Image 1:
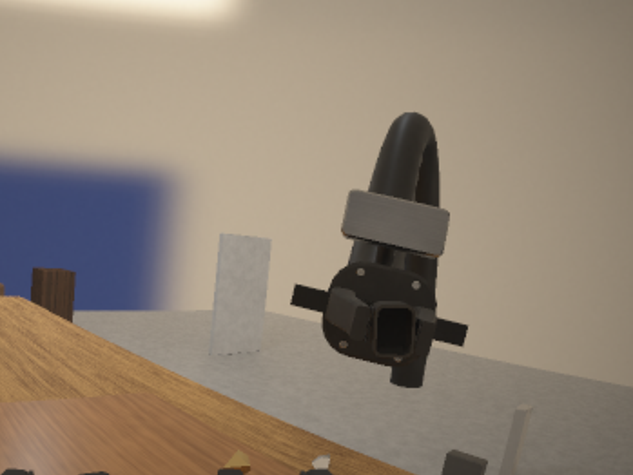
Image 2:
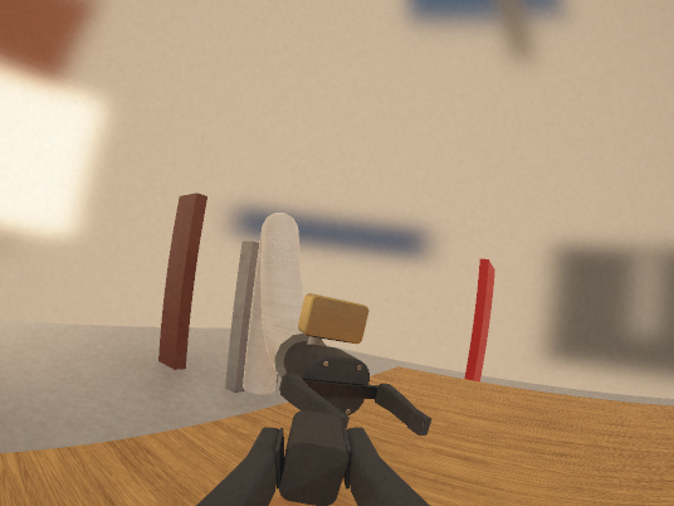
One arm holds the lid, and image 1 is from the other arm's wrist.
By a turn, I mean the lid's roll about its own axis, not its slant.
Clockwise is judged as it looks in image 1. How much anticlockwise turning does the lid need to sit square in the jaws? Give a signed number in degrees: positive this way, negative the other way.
-12
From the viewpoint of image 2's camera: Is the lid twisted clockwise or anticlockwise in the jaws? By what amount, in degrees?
12° clockwise
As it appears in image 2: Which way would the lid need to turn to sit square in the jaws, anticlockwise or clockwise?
Anticlockwise
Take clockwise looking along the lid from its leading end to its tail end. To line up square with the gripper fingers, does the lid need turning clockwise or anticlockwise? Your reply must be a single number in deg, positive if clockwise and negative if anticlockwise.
12
